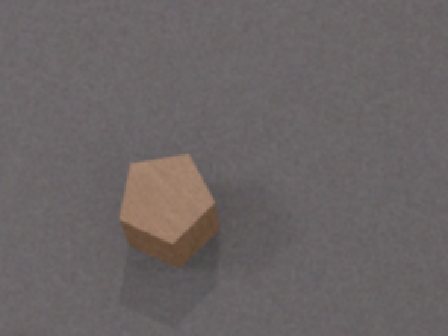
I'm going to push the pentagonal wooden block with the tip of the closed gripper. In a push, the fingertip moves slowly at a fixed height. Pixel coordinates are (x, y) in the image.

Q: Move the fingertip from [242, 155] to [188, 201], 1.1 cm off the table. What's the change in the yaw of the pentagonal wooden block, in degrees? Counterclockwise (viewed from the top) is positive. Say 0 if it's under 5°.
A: 0
